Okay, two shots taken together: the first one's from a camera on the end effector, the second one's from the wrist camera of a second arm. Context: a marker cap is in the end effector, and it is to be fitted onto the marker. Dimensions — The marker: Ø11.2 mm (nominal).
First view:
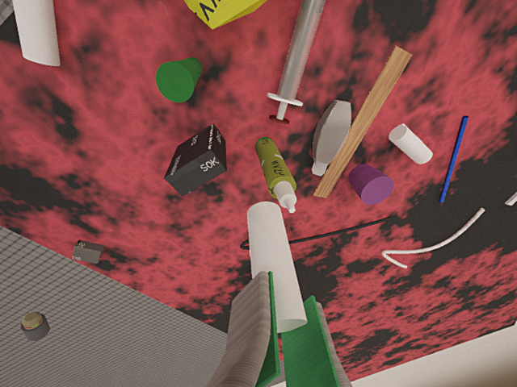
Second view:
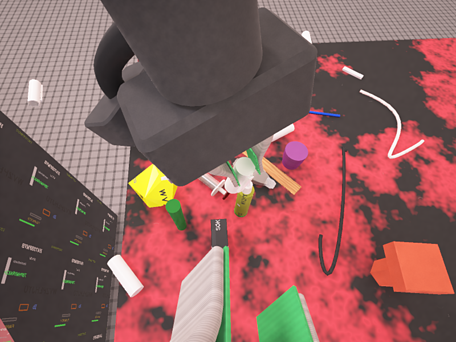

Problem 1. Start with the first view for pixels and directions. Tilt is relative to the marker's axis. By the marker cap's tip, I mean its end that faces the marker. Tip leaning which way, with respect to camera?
Toward the camera.
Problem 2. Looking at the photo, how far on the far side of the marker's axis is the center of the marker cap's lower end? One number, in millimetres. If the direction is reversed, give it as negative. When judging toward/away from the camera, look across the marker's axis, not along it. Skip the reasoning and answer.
-15.5
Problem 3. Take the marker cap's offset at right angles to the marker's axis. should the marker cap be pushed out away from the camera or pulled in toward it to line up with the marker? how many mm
pushed out away from the camera, 15.5 mm
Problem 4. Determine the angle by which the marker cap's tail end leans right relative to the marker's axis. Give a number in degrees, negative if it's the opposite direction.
-5
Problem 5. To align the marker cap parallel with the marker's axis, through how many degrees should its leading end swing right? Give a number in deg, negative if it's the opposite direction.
-5
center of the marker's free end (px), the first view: (292, 210)
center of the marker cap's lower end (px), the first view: (263, 212)
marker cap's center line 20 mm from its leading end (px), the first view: (270, 250)
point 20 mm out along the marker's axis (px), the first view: (303, 236)
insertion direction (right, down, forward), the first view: [-0.15, -0.58, 0.80]
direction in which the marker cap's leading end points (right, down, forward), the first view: [-0.12, -0.72, 0.68]
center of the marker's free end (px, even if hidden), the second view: (248, 180)
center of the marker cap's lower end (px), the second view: (232, 185)
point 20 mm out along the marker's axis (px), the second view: (251, 171)
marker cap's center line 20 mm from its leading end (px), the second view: (237, 178)
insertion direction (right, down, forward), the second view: [-0.04, 0.47, 0.88]
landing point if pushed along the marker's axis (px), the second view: (231, 191)
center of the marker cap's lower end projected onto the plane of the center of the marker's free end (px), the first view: (259, 197)
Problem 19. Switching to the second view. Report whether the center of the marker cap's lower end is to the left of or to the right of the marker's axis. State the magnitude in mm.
14.4 mm left
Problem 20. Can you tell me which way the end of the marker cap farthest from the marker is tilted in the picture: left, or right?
Right
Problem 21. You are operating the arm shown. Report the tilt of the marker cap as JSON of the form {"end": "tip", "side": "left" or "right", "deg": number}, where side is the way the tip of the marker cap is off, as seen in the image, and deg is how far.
{"end": "tip", "side": "left", "deg": 10}
